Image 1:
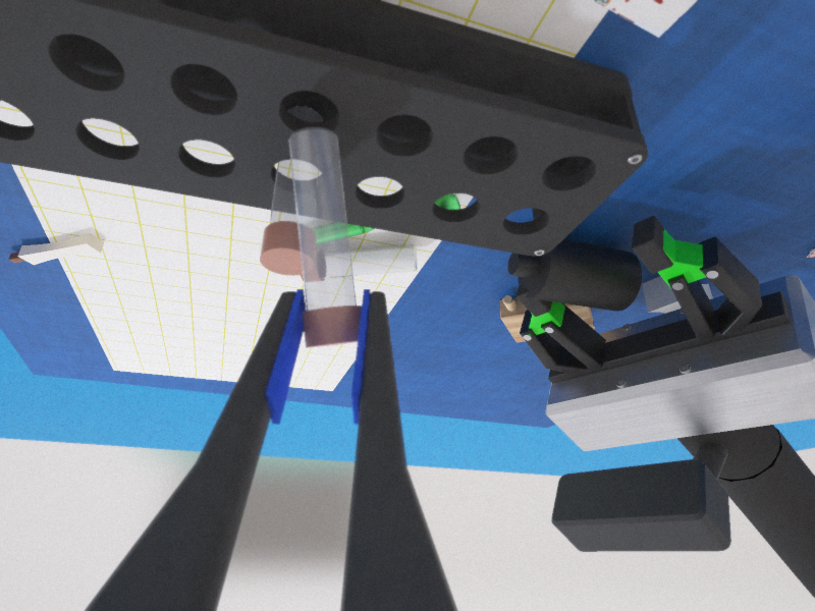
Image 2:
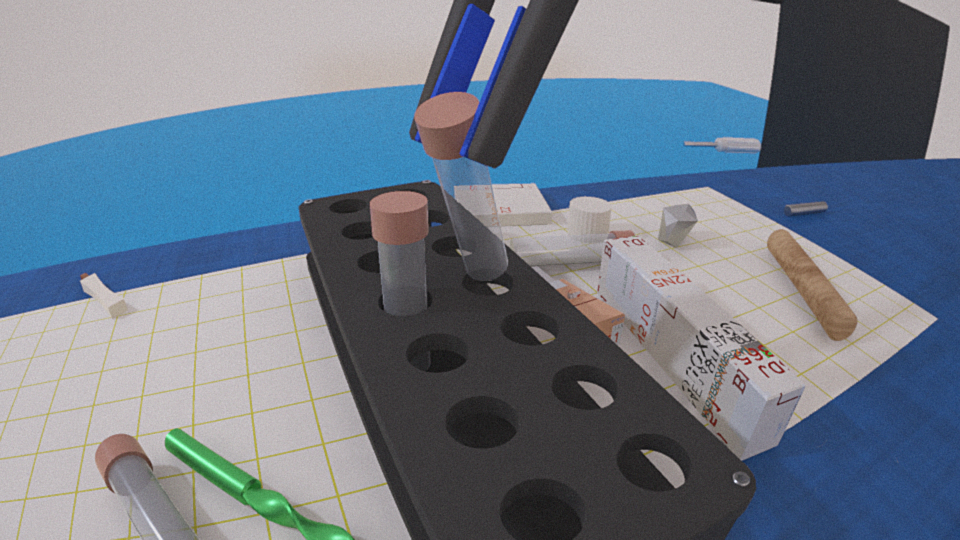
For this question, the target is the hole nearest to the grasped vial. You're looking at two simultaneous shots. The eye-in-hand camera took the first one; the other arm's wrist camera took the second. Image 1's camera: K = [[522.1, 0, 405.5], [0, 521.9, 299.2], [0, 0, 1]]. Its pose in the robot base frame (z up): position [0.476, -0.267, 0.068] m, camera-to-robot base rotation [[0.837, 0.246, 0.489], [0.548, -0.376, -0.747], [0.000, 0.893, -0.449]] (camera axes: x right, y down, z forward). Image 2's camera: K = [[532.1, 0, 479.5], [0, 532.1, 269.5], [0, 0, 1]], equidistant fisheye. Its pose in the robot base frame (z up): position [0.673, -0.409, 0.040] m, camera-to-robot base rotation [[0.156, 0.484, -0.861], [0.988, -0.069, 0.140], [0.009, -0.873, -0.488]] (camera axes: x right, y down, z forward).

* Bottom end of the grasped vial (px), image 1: [313, 136]
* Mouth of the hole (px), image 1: [309, 114]
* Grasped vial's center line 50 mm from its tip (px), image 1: [331, 301]
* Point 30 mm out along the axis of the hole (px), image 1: [300, 194]
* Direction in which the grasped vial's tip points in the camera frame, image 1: [-0.12, -0.99, 0.09]
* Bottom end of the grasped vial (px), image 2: [487, 266]
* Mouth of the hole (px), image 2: [487, 281]
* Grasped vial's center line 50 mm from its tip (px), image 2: [456, 147]
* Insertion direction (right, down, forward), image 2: [-0.01, 0.87, 0.49]
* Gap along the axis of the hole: 7.2 mm
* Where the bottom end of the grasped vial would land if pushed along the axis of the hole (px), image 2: [487, 284]
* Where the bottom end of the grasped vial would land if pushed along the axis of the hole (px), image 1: [314, 118]
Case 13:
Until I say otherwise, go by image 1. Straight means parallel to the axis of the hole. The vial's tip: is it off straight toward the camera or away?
Toward, by 19.2°.
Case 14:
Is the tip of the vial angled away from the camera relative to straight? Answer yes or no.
no
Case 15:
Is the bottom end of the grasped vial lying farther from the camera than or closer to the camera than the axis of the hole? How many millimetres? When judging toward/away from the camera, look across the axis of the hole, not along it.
Farther, 1.2 mm
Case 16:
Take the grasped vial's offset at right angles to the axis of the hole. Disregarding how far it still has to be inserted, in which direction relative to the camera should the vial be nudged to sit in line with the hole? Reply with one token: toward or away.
toward
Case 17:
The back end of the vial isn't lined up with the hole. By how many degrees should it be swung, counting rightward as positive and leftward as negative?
-11.8°
